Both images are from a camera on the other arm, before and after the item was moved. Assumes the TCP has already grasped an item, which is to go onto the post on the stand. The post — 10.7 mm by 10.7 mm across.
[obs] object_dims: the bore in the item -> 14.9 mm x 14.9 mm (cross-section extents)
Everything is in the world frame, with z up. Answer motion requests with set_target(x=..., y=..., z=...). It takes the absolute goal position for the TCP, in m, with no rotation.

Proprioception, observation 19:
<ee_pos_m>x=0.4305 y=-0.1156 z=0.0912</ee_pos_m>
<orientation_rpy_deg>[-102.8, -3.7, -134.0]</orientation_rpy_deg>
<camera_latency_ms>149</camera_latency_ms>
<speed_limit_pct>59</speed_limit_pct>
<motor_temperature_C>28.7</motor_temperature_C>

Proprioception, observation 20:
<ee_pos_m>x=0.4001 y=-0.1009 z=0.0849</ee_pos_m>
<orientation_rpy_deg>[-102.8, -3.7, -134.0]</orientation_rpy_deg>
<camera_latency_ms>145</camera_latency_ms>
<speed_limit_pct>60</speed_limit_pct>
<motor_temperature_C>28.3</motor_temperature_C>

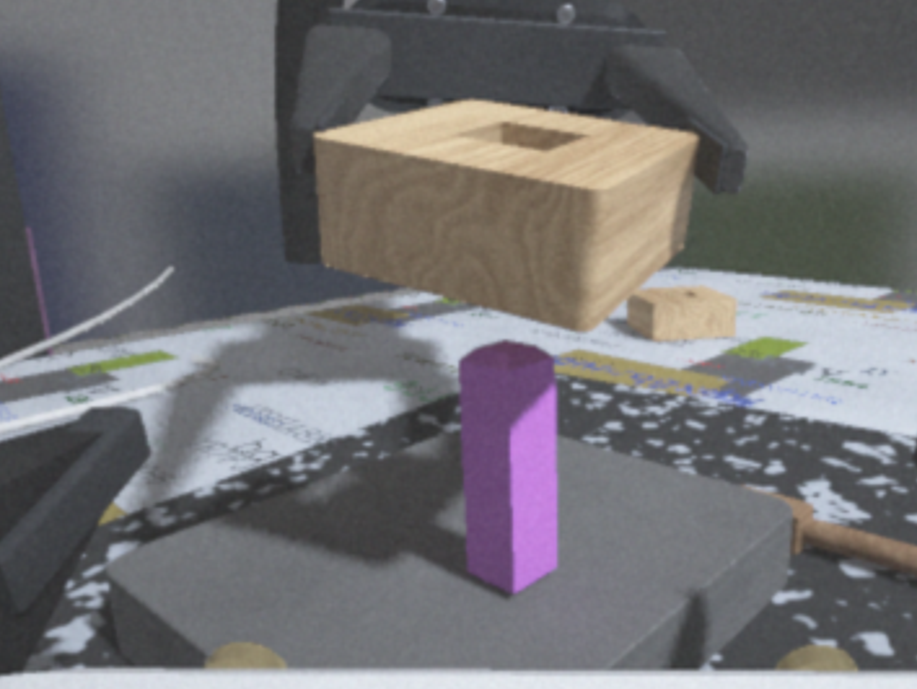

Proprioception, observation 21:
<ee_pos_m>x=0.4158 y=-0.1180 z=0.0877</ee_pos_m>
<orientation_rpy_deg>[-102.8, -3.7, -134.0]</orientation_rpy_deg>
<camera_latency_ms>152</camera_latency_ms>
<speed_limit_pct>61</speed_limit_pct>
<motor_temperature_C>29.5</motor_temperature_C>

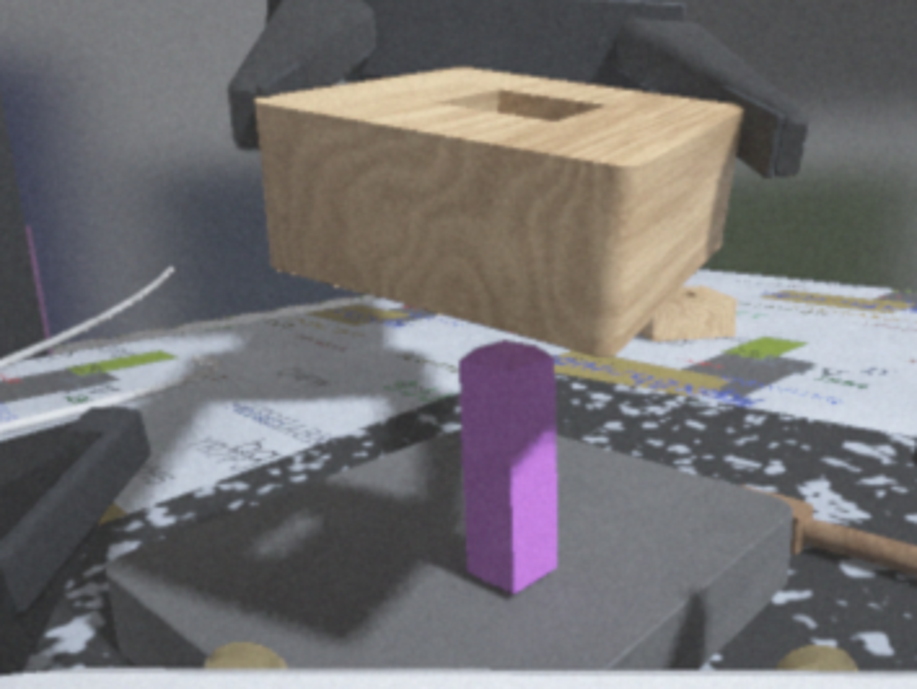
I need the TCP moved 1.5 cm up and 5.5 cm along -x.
set_target(x=0.3608, y=-0.1180, z=0.1027)
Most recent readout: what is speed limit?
61%
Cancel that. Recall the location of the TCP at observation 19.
x=0.4305 y=-0.1156 z=0.0912
